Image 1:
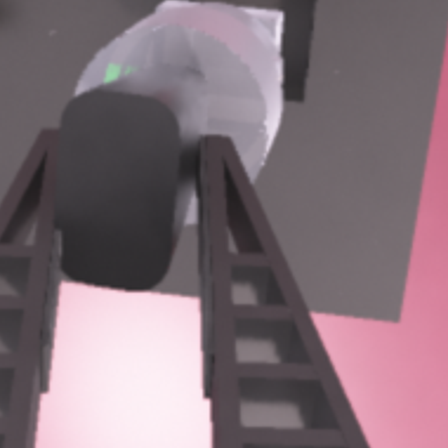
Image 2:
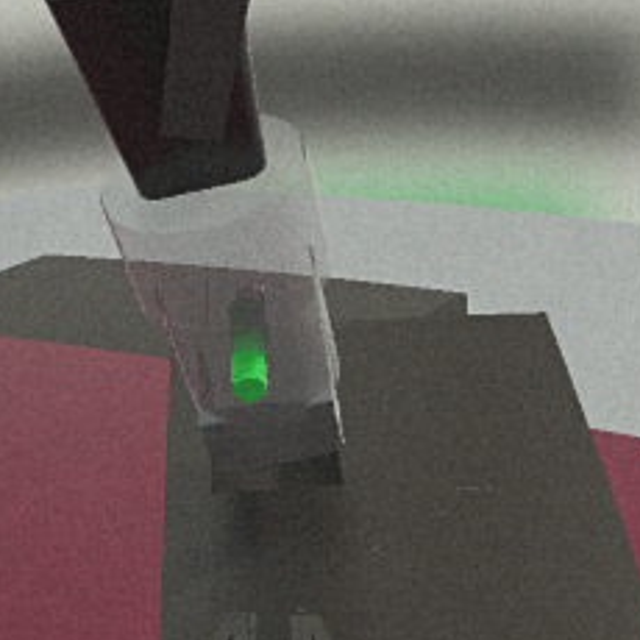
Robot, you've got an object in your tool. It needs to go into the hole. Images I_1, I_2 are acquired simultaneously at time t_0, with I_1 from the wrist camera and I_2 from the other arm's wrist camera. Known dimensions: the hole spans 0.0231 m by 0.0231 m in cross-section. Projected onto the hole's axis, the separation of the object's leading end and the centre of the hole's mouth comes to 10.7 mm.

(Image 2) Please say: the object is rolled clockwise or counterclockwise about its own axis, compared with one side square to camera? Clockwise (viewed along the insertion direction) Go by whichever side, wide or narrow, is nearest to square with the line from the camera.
clockwise
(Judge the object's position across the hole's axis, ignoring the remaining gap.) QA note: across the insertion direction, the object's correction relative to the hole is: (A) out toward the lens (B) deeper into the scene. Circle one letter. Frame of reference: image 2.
B
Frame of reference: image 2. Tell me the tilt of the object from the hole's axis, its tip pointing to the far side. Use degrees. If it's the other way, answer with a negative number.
6
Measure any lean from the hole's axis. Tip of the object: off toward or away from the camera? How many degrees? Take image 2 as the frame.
Away, 6°
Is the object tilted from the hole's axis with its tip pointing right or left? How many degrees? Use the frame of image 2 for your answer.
right, 9°
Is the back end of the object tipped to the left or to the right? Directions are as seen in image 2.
left
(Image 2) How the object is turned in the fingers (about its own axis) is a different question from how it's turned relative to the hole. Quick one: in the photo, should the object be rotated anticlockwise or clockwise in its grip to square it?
It should be rotated anticlockwise in its grip.
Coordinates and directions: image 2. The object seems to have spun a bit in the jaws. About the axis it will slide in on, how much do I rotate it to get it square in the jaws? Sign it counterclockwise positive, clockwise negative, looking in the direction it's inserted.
2°
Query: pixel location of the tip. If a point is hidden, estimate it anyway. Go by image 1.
(220, 61)
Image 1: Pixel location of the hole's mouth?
(251, 41)
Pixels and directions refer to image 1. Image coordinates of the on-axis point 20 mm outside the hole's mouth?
(247, 78)
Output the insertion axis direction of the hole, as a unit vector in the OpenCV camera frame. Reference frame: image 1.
[0.12, -0.35, 0.93]
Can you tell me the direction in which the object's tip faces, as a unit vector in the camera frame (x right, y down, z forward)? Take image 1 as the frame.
[0.21, -0.19, 0.96]
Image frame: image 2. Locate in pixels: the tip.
(277, 418)
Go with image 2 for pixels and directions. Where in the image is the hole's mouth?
(274, 444)
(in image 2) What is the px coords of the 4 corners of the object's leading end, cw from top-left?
(217, 388), (329, 366), (342, 451), (221, 473)
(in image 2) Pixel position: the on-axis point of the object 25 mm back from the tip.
(244, 310)
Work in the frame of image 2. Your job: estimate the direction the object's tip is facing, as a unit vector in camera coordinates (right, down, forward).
[0.20, 0.58, 0.79]
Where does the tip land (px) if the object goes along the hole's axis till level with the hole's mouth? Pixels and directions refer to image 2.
(280, 463)
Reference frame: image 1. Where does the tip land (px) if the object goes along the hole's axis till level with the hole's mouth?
(224, 42)
